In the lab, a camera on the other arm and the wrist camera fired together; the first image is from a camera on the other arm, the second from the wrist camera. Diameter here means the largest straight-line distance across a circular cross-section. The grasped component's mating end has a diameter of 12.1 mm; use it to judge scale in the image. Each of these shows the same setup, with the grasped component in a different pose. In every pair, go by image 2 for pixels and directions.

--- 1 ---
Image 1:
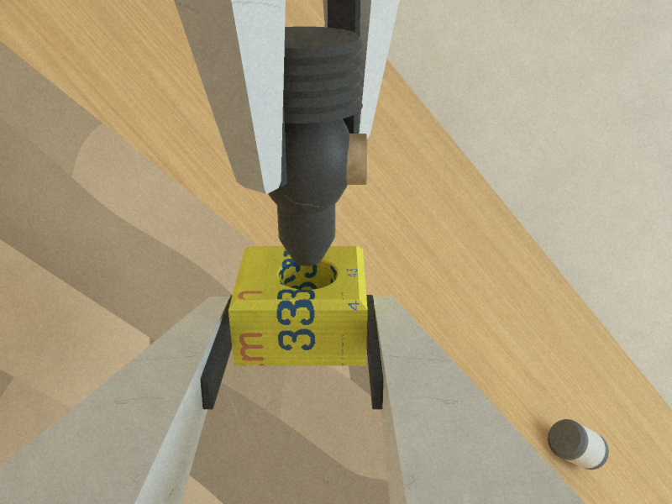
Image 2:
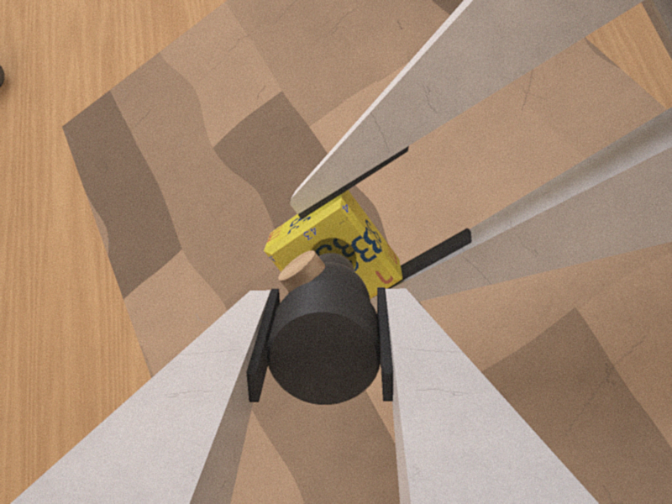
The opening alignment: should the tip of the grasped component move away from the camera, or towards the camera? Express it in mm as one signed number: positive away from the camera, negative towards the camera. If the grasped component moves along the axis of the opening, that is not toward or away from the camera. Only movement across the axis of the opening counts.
0.0

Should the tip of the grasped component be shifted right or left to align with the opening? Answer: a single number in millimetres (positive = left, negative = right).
0.0

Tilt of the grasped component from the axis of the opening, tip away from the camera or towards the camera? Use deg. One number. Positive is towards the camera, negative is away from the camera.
0

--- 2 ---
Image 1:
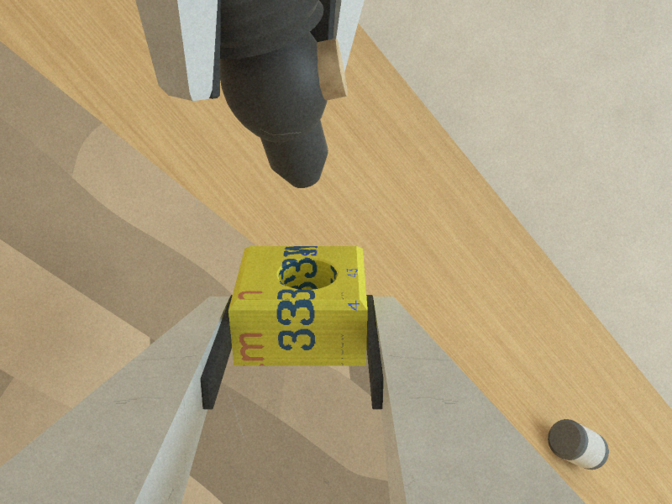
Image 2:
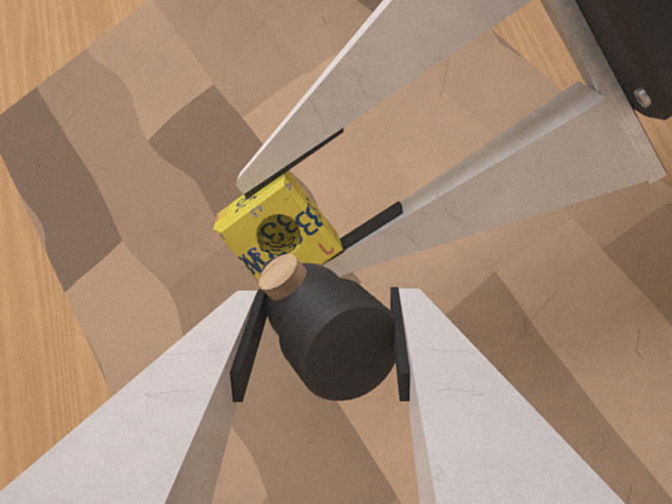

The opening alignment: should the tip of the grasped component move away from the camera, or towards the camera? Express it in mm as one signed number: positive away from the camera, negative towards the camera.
-1.2

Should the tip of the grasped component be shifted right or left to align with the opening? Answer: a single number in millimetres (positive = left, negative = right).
-1.4

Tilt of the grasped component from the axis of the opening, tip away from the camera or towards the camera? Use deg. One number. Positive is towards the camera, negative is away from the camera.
0

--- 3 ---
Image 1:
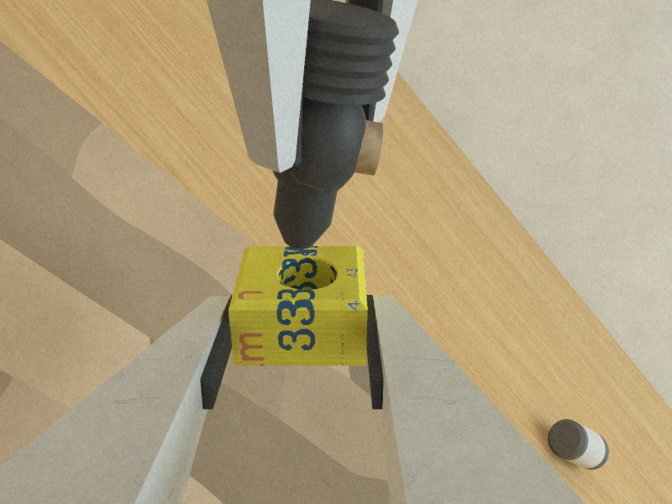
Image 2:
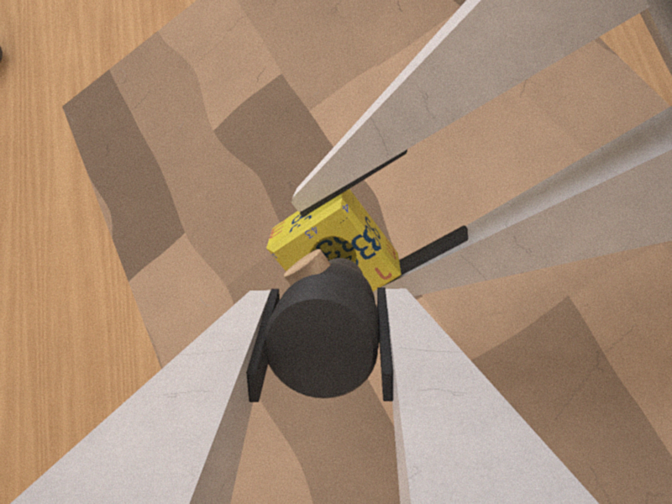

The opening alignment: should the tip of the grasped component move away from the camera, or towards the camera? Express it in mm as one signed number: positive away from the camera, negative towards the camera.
0.2

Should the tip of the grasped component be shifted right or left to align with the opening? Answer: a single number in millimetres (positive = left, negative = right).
2.8

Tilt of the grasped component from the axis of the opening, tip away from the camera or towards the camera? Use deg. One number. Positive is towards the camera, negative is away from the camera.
-9
